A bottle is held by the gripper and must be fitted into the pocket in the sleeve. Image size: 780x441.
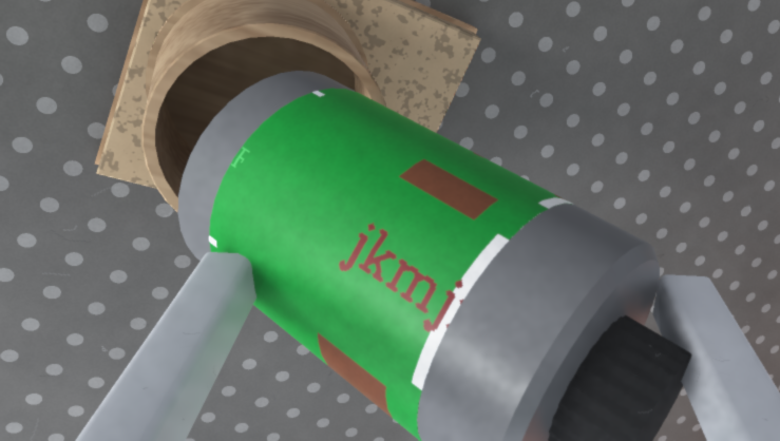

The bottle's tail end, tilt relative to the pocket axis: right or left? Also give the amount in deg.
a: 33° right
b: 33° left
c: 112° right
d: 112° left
a
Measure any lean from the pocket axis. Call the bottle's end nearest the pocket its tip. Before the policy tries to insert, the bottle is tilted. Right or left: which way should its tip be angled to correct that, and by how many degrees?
Right, 33 degrees
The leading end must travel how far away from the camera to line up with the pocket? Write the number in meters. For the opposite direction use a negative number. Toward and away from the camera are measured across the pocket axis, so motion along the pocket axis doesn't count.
-0.0005
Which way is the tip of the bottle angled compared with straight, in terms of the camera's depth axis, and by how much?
Toward the camera, 11°
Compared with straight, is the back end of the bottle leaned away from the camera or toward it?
Away from the camera
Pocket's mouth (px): [272, 143]
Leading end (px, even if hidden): [272, 171]
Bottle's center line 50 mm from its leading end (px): [439, 281]
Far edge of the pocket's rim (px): [288, 234]
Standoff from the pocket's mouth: 0.0142 m
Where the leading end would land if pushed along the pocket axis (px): [268, 146]
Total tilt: 35°
